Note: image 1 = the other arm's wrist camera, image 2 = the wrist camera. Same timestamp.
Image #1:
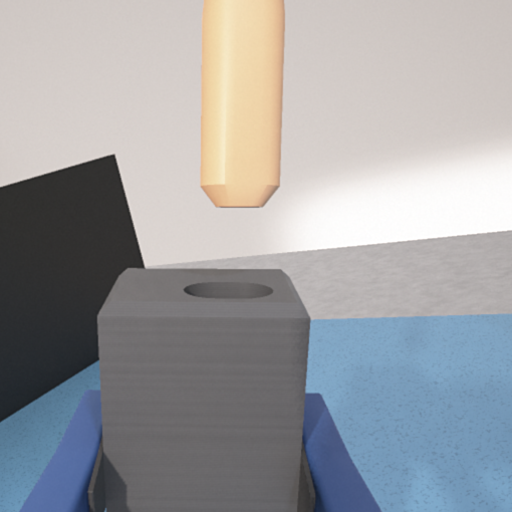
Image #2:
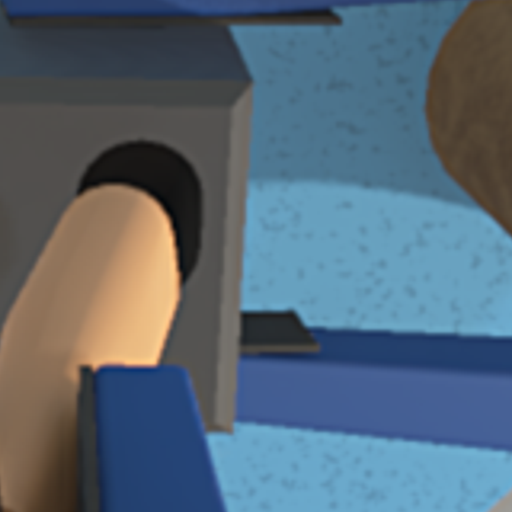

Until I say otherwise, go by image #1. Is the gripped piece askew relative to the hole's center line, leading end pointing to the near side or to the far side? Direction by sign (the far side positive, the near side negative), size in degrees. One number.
-10
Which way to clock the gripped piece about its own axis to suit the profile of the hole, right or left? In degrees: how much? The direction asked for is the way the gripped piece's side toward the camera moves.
Left, 10°
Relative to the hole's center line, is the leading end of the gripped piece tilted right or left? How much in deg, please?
Right, 1°
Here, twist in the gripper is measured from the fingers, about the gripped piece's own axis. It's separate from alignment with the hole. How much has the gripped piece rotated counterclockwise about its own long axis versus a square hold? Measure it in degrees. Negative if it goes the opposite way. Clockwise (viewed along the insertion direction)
10
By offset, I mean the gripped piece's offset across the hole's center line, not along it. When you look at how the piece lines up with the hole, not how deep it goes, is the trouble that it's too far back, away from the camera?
Yes
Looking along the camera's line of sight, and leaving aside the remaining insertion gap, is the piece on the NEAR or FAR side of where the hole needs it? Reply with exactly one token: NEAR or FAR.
FAR
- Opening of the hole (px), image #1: (228, 290)
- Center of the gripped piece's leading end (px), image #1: (239, 207)
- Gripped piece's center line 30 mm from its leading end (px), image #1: (242, 46)
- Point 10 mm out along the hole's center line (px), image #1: (229, 241)
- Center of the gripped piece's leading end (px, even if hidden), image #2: (123, 251)
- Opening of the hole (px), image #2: (138, 222)
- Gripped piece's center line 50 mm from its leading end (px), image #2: (42, 438)
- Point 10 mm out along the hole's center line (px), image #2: (143, 250)
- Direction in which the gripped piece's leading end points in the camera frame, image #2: [0.21, -0.31, 0.93]
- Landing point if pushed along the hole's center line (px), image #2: (117, 205)
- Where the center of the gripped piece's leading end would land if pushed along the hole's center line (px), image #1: (237, 287)
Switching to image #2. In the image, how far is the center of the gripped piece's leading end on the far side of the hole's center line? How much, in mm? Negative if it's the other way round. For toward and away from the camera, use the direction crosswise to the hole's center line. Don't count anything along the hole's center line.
-2.3
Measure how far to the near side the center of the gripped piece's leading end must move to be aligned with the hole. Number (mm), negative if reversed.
-2.3
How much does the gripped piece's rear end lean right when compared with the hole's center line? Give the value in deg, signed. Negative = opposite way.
-10
